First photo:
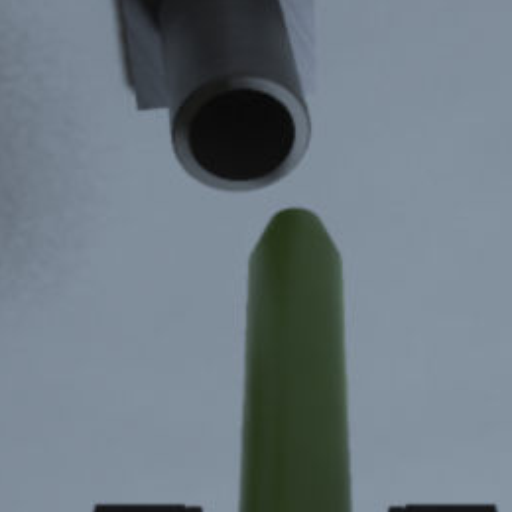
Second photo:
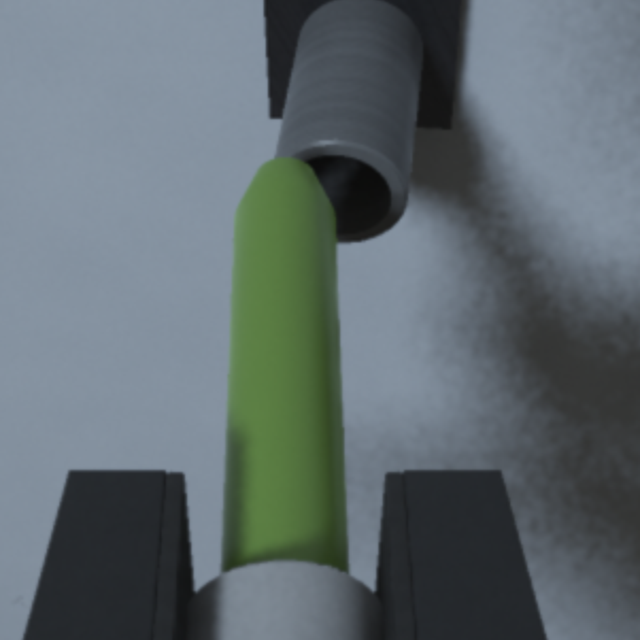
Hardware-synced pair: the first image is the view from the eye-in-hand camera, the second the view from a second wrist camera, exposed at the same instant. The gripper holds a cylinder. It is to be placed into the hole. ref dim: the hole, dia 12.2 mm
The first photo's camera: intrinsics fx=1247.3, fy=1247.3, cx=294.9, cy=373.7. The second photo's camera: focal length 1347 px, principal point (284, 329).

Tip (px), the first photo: (295, 230)
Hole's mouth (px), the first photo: (242, 136)
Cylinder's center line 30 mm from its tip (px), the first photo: (295, 429)
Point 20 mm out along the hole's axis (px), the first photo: (261, 245)
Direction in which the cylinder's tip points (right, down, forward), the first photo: [0.00, -0.72, 0.69]
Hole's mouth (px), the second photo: (337, 195)
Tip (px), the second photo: (284, 181)
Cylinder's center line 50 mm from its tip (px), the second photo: (284, 586)
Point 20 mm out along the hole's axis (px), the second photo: (317, 327)
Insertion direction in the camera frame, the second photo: [0.13, -0.74, 0.65]
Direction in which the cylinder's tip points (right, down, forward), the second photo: [0.00, -0.72, 0.69]
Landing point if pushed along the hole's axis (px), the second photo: (293, 136)
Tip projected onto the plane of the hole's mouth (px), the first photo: (287, 192)

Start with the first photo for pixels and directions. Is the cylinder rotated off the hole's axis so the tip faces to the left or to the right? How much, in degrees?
Right, 7.8 degrees

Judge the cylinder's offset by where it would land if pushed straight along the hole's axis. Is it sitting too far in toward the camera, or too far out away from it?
Too far out away from it

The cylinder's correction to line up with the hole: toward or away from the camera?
Toward

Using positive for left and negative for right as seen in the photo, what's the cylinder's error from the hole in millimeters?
-3.8 mm

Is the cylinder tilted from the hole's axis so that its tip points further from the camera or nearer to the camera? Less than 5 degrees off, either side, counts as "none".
none

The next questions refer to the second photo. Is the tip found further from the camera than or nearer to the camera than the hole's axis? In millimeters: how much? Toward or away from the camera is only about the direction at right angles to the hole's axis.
Nearer, 7.6 mm

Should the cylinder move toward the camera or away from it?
away
